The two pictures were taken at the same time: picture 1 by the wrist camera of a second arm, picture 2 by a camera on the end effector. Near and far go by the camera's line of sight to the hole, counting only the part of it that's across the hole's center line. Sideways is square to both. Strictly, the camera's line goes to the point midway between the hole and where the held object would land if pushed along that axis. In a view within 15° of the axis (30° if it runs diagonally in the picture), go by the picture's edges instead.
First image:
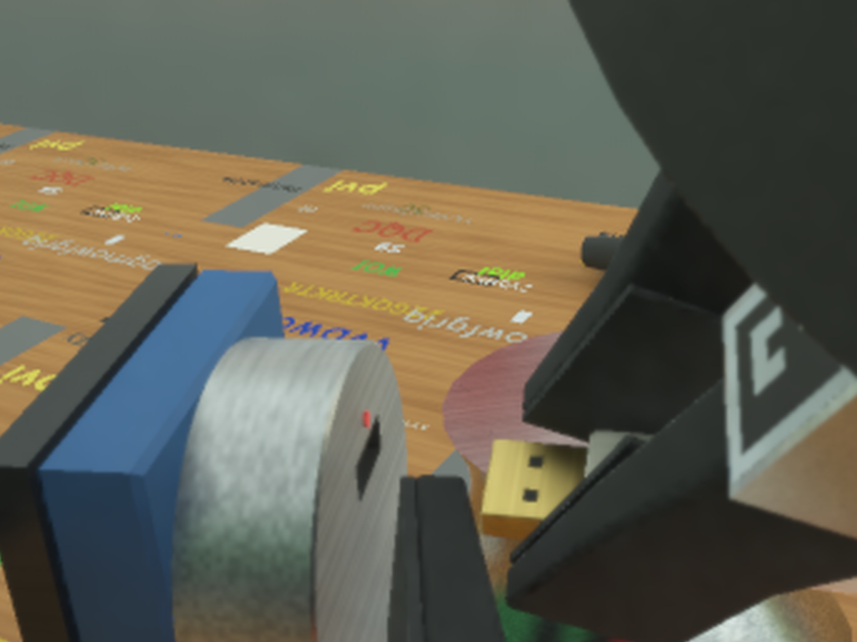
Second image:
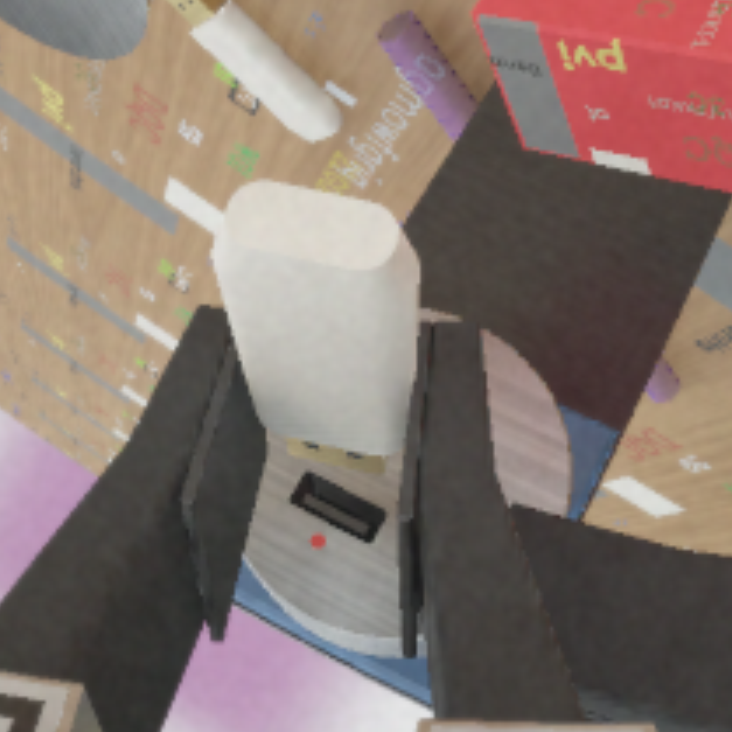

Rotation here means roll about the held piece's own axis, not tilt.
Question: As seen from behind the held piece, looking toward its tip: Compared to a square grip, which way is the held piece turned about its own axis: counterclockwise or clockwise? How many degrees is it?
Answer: 8° clockwise
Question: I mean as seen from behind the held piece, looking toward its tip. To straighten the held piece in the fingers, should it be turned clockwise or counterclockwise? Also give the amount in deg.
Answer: 8° counterclockwise
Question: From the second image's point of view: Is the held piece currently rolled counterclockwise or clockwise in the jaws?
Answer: Clockwise
